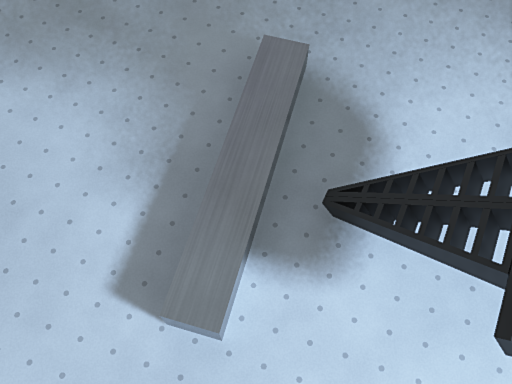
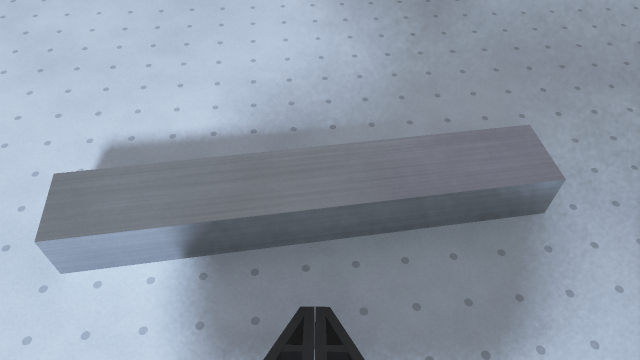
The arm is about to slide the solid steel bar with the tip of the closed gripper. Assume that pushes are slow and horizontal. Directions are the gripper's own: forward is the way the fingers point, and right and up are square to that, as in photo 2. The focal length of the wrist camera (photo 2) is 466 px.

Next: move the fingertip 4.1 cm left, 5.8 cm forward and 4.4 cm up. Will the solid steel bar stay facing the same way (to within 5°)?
No
